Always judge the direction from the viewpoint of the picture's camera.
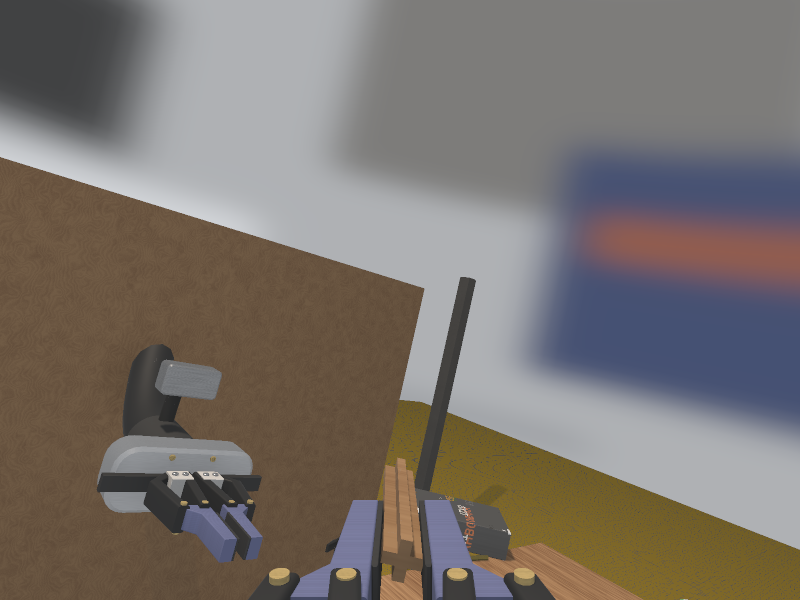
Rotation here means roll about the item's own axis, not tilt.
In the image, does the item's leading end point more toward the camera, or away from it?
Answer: away

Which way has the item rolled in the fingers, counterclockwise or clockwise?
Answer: clockwise
